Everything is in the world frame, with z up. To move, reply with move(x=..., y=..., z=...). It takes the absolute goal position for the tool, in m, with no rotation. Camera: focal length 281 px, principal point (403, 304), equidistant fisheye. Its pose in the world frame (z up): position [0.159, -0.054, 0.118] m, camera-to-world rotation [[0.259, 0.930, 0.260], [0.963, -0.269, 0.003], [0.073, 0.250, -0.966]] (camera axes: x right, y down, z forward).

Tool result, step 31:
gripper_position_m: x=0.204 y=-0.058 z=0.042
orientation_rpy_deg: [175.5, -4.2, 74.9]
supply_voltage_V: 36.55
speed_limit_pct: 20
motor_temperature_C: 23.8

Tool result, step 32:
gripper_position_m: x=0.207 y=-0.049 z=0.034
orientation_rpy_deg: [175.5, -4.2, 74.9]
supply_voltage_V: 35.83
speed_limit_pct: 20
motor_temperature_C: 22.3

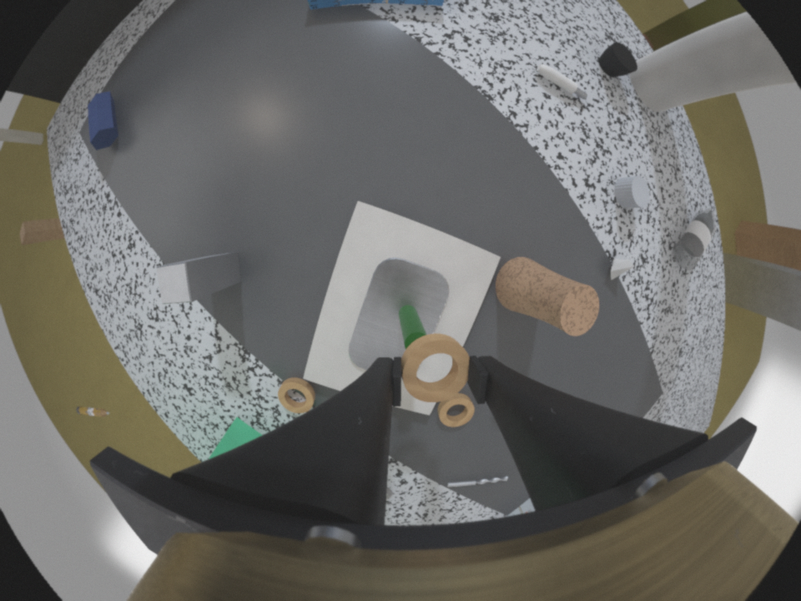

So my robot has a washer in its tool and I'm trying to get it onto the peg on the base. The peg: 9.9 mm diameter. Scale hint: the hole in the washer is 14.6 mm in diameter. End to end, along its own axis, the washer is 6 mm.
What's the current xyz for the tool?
x=0.207 y=-0.049 z=0.034
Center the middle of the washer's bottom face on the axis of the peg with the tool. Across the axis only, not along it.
move(x=0.202, y=-0.052, z=0.034)
